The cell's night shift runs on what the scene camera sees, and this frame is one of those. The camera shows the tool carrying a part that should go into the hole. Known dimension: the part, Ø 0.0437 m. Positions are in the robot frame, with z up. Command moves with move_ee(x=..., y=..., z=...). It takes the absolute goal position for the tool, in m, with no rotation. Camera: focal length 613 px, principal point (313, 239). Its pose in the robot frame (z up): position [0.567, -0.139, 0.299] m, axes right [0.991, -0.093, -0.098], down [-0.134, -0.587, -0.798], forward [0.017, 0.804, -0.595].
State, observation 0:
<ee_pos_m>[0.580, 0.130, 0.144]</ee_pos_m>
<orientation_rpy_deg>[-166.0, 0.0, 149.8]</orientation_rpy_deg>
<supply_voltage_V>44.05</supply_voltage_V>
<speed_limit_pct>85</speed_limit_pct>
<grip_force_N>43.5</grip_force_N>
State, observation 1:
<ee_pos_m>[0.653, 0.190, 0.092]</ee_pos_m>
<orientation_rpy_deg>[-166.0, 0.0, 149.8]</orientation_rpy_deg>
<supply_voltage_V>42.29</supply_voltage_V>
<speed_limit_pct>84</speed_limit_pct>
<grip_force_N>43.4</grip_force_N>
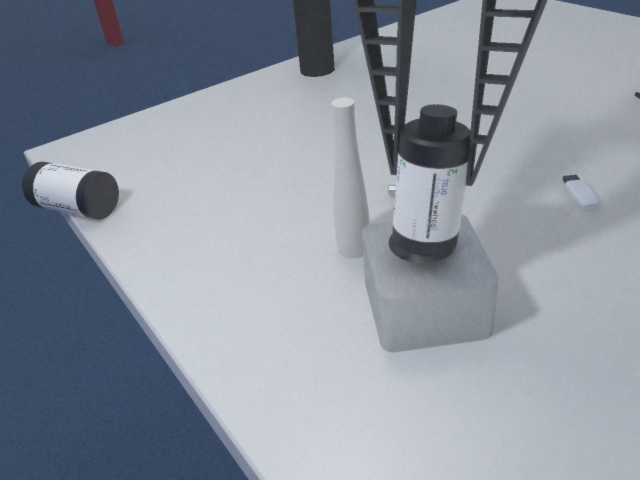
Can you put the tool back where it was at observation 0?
move_ee(x=0.580, y=0.130, z=0.144)
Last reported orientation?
[-166.0, 0.0, 149.8]
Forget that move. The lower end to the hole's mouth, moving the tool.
move_ee(x=0.652, y=0.191, z=0.089)
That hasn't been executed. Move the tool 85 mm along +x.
move_ee(x=0.738, y=0.190, z=0.092)
